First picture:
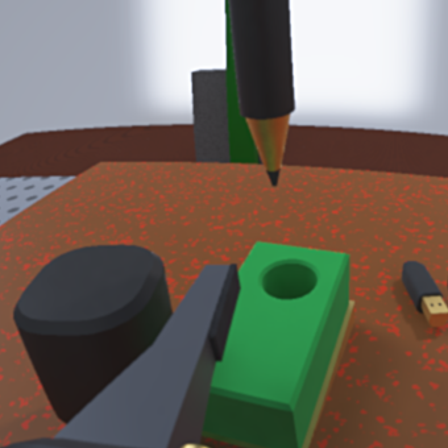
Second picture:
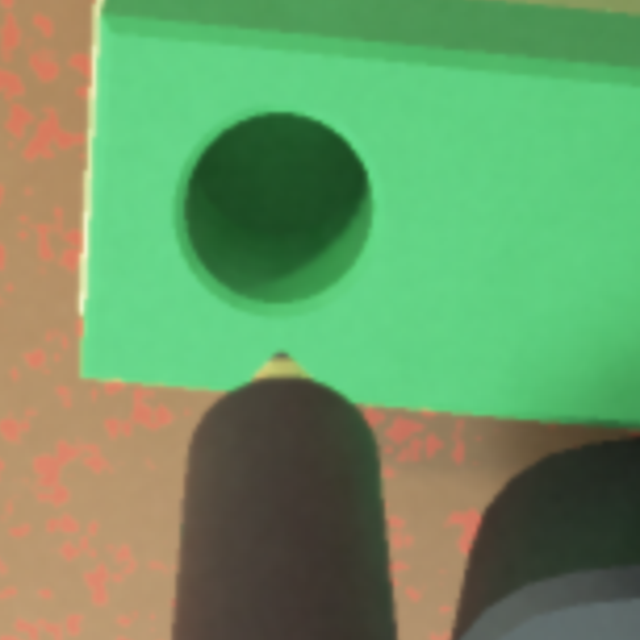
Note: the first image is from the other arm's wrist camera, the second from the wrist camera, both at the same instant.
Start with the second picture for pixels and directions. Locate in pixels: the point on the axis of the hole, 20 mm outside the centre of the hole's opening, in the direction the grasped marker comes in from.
(279, 279)
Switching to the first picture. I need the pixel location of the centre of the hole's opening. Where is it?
(289, 278)
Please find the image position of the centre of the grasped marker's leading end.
(274, 185)
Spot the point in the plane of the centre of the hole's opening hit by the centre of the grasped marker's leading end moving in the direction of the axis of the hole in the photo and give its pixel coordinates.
(284, 278)
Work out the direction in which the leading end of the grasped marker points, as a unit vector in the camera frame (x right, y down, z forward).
[0.02, 0.76, 0.64]
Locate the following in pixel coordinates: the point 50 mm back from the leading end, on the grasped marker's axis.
(260, 13)
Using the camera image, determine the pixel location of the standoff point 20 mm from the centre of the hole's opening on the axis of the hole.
(284, 229)
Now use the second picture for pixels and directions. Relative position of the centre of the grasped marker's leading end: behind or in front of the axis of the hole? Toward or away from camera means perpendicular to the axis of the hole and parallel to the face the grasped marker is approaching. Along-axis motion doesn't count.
Behind
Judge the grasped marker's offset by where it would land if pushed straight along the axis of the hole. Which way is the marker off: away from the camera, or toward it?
away
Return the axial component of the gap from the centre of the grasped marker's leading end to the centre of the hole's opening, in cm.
3.6 cm
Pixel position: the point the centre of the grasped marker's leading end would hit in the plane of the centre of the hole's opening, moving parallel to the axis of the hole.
(280, 231)
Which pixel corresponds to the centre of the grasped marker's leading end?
(281, 359)
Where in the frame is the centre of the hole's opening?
(278, 213)
